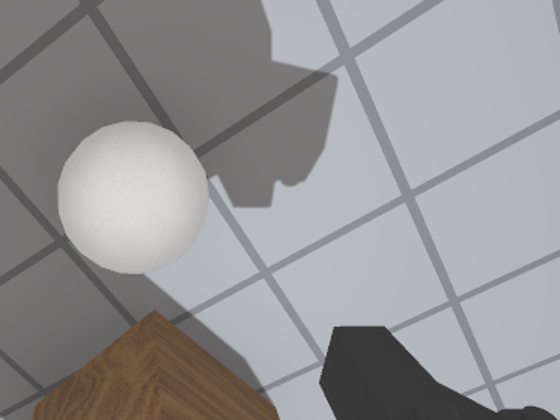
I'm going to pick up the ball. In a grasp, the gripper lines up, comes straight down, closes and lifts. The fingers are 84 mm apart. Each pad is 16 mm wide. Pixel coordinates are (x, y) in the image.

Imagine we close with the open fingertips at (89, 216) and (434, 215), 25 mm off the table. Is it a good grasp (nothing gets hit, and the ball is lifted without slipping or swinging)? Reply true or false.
false
